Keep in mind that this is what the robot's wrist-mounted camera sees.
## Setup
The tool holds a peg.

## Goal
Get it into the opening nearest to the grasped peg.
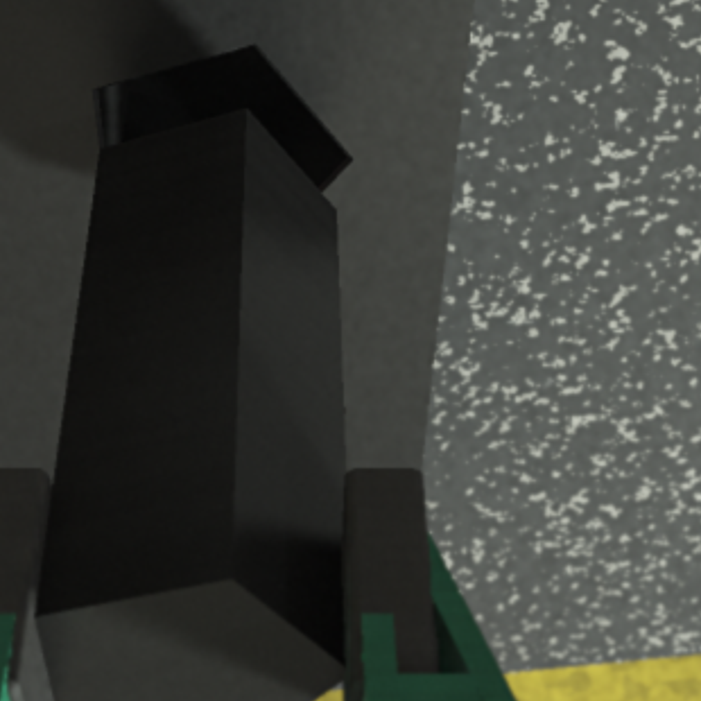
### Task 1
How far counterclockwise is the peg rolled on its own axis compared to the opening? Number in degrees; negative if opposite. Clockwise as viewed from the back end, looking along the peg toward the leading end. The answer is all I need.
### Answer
0.0
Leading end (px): [209, 210]
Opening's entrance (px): [213, 159]
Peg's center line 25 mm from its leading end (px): [200, 381]
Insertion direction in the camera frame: [0.00, -0.76, 0.65]
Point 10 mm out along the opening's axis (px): [210, 218]
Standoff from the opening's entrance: 8.8 mm
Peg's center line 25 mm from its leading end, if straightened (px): [200, 381]
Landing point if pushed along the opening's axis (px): [212, 158]
